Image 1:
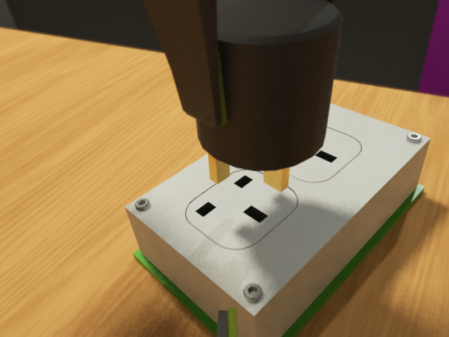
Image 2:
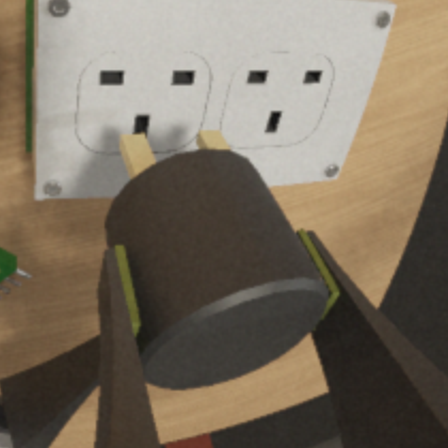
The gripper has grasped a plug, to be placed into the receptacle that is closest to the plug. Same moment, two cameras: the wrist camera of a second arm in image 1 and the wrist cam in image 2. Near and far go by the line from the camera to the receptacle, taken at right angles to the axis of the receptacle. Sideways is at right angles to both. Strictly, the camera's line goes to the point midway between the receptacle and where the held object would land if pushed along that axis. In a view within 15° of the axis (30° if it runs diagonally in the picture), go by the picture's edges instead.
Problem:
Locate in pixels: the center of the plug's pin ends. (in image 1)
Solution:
[259, 176]

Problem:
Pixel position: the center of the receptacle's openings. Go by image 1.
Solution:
[241, 205]

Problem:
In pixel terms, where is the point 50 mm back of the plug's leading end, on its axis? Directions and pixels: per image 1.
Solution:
[262, 41]

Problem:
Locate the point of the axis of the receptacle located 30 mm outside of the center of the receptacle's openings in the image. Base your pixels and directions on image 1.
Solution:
[235, 144]

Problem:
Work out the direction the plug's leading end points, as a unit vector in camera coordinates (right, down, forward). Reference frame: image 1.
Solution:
[0.04, 0.78, 0.62]

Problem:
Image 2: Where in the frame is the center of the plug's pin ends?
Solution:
[163, 164]

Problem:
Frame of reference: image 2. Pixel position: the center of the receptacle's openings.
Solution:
[144, 105]

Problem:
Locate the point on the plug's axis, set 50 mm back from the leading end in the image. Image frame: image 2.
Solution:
[225, 314]

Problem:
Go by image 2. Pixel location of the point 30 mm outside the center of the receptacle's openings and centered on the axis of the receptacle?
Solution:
[171, 167]

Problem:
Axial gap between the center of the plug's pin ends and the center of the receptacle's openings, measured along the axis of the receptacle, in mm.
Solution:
18 mm

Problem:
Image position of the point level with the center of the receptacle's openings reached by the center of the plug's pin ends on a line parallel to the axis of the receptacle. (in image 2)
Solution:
[149, 128]

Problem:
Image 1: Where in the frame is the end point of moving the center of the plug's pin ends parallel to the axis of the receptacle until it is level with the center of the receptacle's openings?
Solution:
[261, 211]

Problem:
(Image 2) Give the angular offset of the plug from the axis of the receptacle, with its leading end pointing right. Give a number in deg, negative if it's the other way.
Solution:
-1

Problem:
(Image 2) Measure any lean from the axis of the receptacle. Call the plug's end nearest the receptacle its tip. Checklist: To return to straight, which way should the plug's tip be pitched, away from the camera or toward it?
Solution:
The tip should be pitched 3° away from the camera.

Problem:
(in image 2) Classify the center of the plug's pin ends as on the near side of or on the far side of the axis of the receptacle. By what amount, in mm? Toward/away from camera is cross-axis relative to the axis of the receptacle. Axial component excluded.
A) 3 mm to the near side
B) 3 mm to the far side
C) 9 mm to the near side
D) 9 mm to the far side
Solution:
D

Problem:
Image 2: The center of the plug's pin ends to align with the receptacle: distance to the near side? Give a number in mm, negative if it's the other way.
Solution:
+9

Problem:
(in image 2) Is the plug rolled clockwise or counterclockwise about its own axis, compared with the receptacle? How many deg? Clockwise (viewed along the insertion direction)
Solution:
0 degrees

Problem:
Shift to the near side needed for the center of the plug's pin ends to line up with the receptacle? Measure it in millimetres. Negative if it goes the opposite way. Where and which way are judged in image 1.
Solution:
-4

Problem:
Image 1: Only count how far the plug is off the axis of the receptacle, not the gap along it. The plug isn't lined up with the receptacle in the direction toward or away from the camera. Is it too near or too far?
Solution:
Too near
